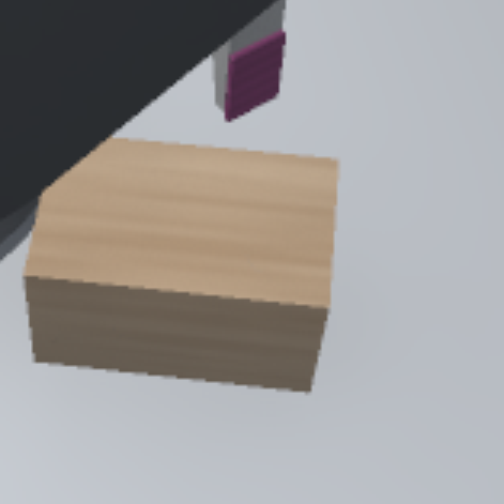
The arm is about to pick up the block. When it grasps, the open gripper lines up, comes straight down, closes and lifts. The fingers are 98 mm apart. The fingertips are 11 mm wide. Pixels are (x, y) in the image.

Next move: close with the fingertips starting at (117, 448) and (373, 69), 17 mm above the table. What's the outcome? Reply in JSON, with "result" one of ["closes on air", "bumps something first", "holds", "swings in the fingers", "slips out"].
{"result": "holds"}
